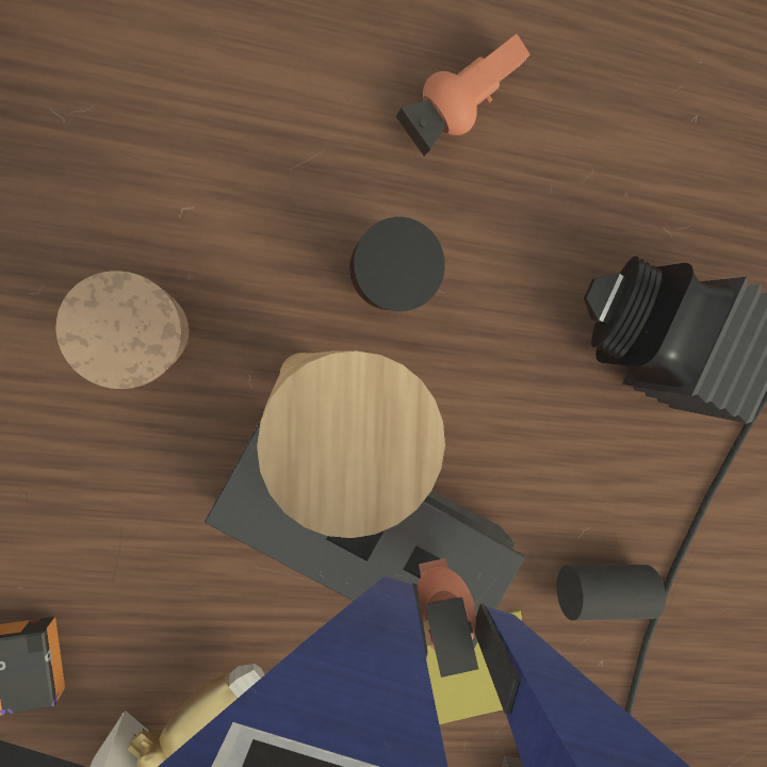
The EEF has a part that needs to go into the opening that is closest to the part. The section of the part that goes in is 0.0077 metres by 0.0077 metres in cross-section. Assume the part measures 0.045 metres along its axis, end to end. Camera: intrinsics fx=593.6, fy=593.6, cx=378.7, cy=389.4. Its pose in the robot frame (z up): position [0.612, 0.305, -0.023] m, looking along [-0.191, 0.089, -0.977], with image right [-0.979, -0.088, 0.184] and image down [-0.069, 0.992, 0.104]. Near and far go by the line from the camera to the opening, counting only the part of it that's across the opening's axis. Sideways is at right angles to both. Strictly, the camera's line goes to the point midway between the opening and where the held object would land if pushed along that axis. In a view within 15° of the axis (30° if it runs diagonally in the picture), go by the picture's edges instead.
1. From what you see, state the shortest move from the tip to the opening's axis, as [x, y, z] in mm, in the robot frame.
[2.6, 0.3, -0.3]

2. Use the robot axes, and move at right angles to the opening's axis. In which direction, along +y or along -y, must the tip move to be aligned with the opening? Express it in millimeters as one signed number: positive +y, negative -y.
+0.3

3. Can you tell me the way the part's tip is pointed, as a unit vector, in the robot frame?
[-0.21, 0.10, -0.97]

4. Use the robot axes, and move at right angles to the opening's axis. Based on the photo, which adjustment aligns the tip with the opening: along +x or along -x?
+x

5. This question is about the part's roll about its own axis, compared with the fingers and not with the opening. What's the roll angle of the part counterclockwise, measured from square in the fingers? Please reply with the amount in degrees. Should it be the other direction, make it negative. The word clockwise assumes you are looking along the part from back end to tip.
+29

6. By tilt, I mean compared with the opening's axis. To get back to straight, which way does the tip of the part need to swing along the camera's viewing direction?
Toward the camera

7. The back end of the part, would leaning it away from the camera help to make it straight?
Yes

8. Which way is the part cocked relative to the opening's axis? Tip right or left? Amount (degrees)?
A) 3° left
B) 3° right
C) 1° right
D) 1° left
B

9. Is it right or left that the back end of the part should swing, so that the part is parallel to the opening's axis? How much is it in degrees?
right, 3°
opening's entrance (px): [421, 564]
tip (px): [434, 574]
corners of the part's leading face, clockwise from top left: [418, 563], [445, 557], [451, 584], [424, 590]
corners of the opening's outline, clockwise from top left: [416, 545], [440, 558], [426, 582], [402, 569]
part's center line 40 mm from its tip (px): [449, 628]
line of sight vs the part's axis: 17°
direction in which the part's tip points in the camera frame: [0.02, 0.02, 1.00]
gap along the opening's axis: 9.3 mm
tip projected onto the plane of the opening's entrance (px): [430, 563]
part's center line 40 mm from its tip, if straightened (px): [462, 637]
